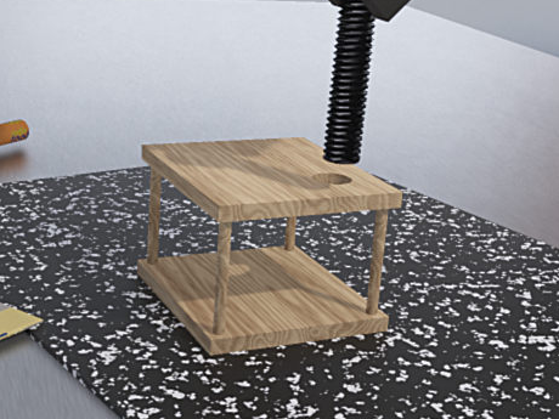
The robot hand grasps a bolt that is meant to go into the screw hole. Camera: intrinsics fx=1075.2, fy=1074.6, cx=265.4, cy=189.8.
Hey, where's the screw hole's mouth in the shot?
(332, 178)

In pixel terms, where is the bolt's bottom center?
(341, 159)

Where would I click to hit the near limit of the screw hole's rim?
(331, 184)

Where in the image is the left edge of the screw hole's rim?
(312, 176)

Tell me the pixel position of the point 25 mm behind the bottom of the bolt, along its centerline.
(347, 100)

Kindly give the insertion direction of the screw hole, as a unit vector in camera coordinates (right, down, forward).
[-0.07, 0.95, 0.29]

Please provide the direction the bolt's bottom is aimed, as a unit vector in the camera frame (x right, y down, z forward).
[-0.09, 0.95, 0.29]

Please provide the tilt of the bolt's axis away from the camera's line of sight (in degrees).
75

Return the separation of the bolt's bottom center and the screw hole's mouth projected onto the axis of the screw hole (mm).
14

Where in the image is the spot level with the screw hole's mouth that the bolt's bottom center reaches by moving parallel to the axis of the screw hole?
(338, 191)

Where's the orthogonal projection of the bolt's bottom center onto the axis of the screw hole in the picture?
(335, 148)

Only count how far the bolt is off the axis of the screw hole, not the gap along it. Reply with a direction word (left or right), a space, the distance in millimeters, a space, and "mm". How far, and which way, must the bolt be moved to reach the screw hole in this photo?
left 3 mm

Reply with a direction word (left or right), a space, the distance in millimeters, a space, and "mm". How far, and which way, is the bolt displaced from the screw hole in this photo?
right 3 mm

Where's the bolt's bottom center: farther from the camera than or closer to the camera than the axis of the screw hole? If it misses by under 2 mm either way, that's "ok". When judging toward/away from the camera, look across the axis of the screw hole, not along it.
closer

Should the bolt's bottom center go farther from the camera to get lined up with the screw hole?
yes

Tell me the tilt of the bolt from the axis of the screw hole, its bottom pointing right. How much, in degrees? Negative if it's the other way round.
-1
